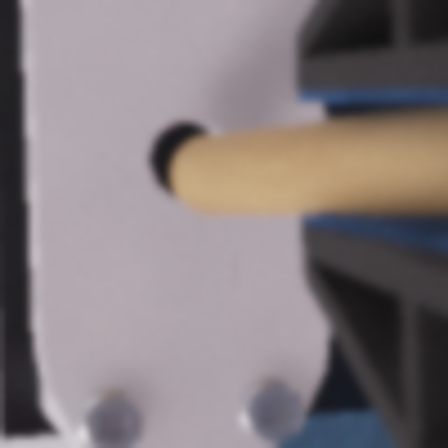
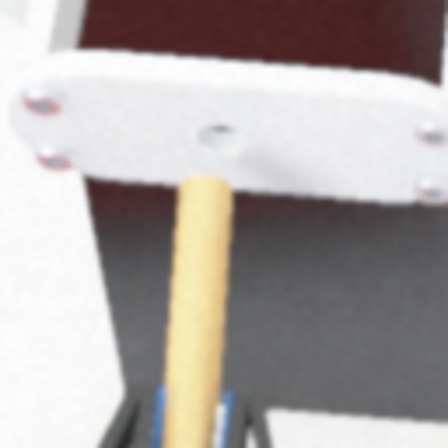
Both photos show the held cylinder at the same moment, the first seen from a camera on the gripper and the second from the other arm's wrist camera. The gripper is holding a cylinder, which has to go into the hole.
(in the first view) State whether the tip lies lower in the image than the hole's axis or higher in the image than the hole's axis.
lower

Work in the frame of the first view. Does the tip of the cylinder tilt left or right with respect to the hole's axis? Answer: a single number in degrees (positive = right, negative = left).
-5.4

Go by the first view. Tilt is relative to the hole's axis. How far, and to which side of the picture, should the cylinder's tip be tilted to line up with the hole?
5.4° to the right

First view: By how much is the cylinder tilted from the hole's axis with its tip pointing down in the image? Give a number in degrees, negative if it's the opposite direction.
3.8

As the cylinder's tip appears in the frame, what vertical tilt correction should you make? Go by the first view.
Tip tilted up
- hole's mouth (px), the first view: (189, 159)
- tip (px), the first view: (209, 174)
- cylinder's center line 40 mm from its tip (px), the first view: (431, 161)
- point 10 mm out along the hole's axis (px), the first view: (217, 164)
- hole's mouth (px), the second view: (221, 140)
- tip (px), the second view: (206, 185)
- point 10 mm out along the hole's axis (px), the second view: (210, 210)
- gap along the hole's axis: 6 mm
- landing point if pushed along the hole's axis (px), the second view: (213, 140)
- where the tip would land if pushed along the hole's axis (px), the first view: (191, 171)

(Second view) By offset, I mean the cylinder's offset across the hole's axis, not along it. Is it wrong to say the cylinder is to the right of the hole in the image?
Yes

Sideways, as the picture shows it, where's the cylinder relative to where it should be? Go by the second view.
Too far left
